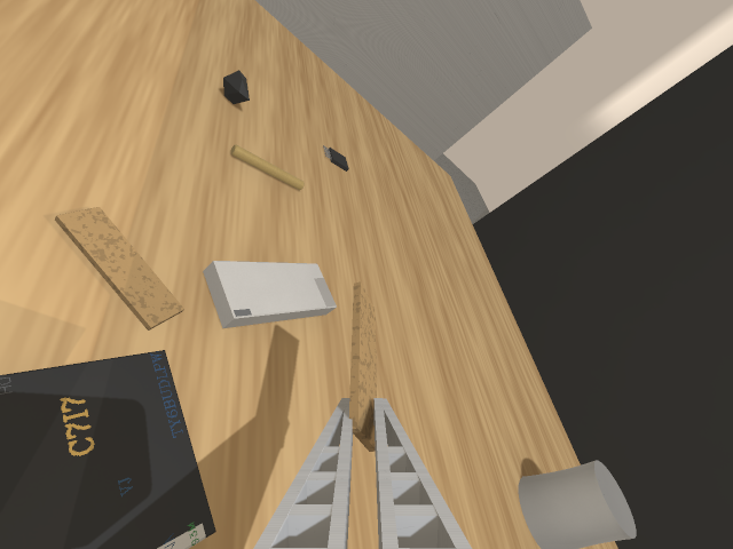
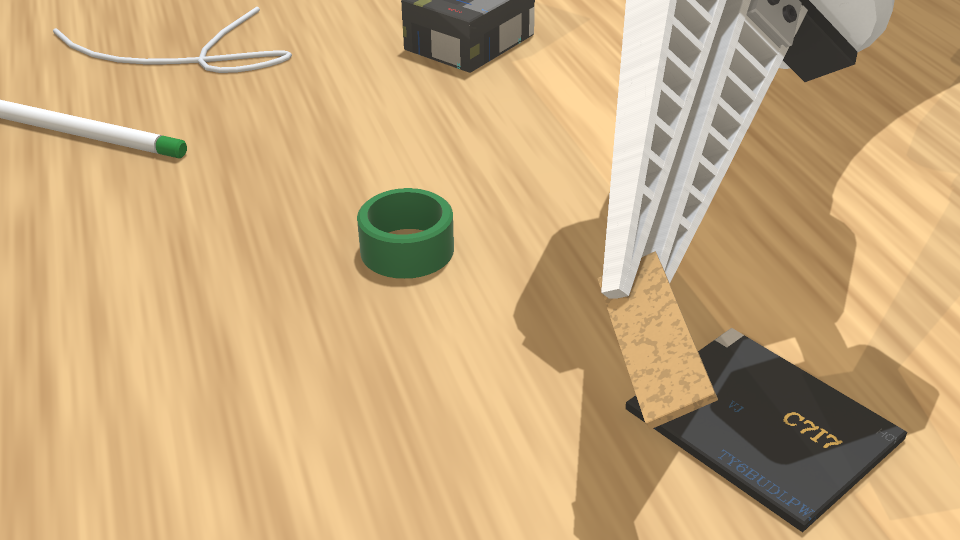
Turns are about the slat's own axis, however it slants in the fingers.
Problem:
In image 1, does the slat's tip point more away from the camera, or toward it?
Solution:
away
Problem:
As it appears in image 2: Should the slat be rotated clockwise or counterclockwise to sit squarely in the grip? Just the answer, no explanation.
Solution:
counterclockwise
